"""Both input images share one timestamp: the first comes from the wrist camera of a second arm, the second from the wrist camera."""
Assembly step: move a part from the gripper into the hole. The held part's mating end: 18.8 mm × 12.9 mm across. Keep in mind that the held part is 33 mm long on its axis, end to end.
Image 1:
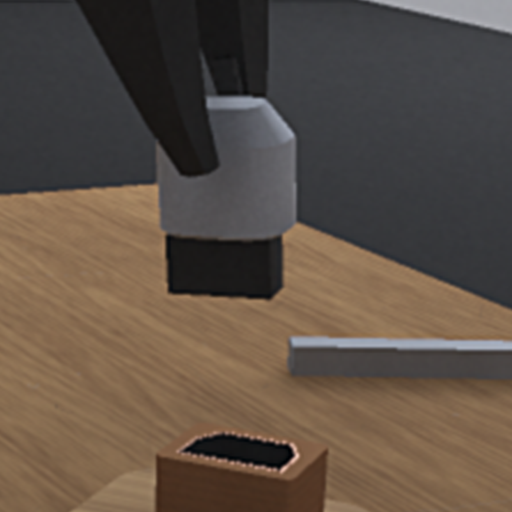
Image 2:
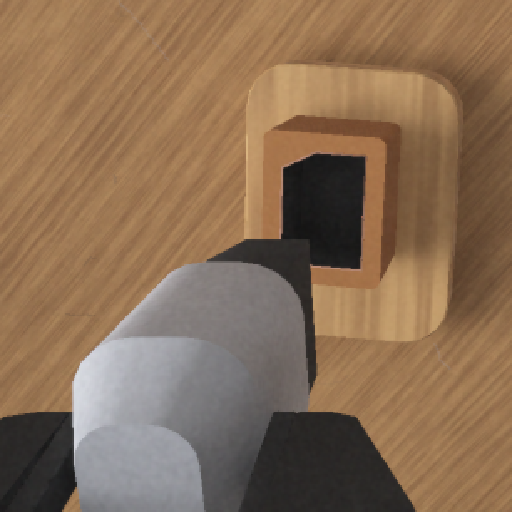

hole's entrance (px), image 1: [243, 449]
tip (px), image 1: [230, 287]
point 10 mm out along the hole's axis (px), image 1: [246, 397]
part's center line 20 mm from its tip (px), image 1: [226, 175]
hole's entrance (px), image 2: [322, 210]
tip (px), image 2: [262, 307]
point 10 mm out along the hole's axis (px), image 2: [304, 229]
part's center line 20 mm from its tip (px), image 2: [200, 404]
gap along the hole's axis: 30.3 mm
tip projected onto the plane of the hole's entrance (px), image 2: [327, 231]
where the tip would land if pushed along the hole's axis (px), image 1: [223, 448]
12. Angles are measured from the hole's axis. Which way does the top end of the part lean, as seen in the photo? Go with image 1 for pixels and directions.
Left
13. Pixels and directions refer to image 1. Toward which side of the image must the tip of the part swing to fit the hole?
Left
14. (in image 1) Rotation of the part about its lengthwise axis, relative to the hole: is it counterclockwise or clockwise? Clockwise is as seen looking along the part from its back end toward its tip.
counterclockwise
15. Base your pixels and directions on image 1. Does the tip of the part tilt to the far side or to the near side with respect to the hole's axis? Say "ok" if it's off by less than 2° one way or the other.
ok
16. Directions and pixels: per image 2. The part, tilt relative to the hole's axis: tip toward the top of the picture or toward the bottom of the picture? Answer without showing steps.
up
